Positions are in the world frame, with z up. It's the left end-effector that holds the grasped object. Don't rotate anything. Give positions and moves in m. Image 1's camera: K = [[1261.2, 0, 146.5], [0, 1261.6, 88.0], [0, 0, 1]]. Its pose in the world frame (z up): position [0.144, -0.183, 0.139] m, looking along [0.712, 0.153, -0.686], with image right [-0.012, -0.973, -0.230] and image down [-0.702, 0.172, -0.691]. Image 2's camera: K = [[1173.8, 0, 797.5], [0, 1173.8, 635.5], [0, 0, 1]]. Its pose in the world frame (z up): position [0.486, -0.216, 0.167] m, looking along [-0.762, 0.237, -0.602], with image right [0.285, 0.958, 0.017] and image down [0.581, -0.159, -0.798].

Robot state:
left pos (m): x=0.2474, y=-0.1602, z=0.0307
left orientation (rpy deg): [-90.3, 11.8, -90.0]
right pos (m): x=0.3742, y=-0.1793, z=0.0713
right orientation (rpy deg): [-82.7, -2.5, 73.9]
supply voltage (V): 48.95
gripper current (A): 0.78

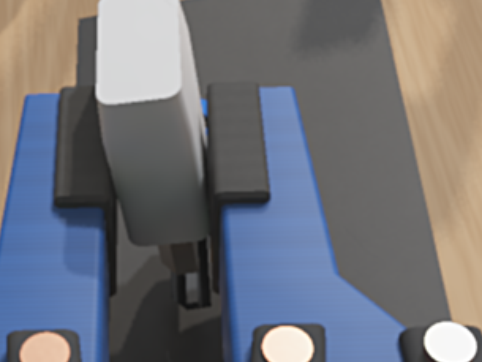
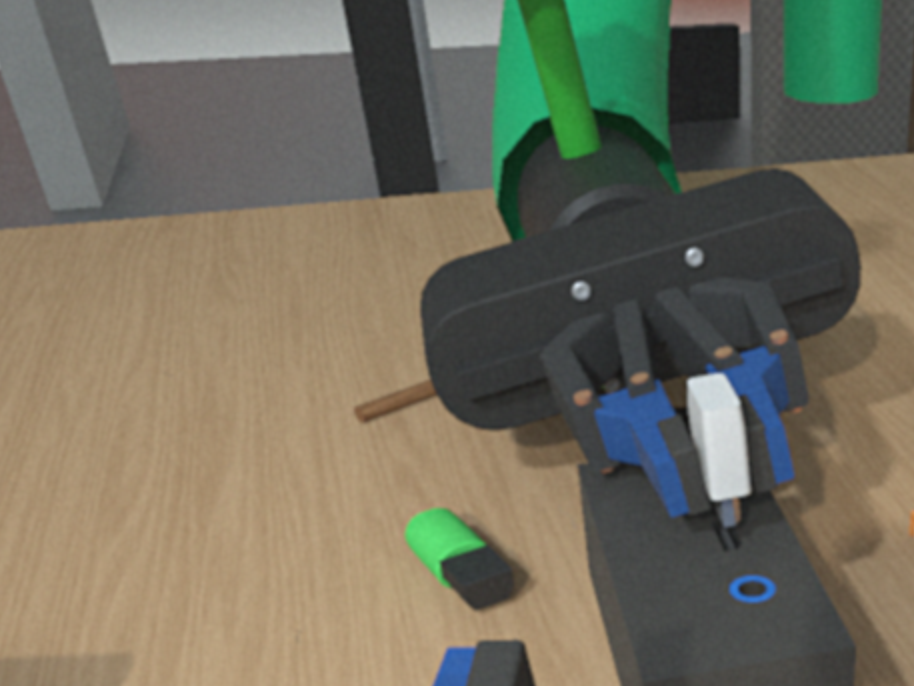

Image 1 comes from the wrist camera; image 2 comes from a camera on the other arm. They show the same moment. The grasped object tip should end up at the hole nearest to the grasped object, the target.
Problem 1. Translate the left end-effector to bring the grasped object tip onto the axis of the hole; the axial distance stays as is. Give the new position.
x=0.2474, y=-0.1602, z=0.0307
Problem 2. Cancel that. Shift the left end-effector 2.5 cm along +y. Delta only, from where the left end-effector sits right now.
x=0.0000, y=0.0250, z=0.0000
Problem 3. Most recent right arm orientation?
[-82.7, -2.5, 73.9]
